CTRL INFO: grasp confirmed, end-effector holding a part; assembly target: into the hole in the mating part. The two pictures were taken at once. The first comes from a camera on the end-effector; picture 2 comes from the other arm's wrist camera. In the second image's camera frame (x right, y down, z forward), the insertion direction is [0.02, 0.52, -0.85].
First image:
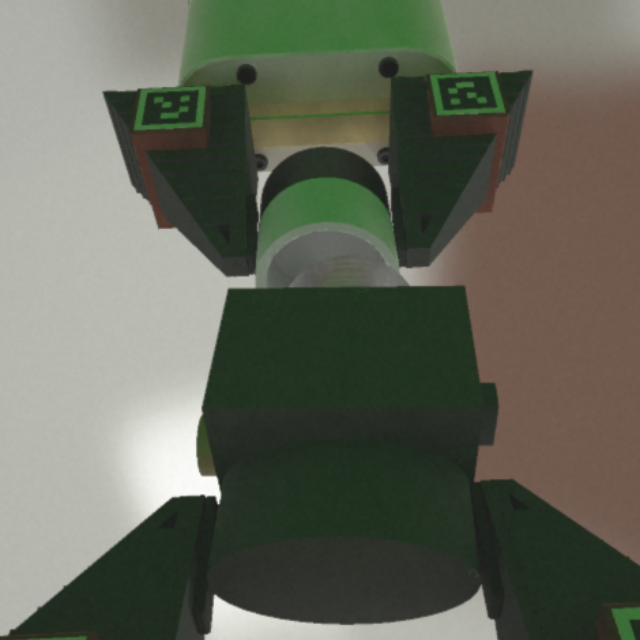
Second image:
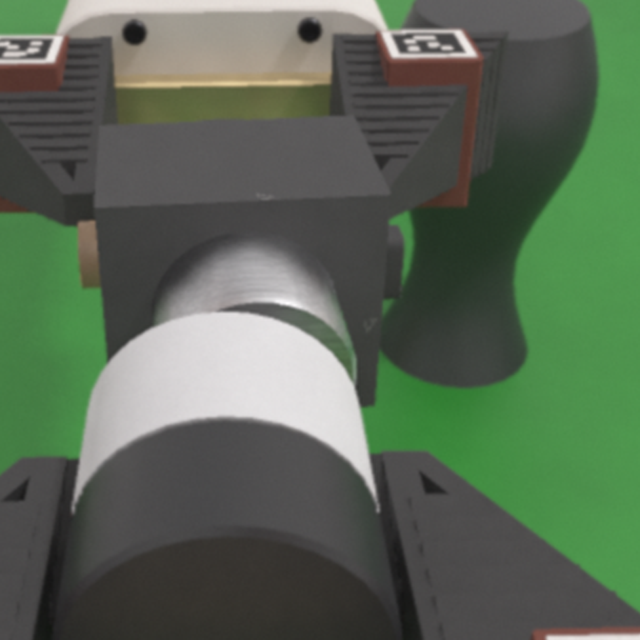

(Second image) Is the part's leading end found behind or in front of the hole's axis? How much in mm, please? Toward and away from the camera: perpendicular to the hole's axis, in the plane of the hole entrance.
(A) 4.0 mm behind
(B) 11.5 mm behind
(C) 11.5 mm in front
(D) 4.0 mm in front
A
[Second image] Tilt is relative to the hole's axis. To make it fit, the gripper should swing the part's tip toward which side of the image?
Left
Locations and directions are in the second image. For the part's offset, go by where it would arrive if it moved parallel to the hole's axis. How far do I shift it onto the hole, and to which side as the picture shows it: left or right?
4.0 mm to the left
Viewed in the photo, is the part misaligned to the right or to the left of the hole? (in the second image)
Right
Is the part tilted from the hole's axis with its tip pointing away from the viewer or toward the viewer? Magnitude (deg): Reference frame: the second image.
toward, 0.2°
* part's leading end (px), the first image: [350, 307]
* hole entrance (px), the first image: [328, 284]
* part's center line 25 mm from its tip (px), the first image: [347, 397]
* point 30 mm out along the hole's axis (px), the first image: [332, 383]
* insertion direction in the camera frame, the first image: [-0.04, -0.68, 0.73]
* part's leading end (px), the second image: [256, 385]
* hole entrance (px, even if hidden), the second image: [223, 426]
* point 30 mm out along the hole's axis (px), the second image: [221, 288]
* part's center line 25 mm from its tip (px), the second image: [239, 283]
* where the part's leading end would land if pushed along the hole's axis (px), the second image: [260, 452]
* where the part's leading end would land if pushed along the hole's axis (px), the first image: [347, 268]
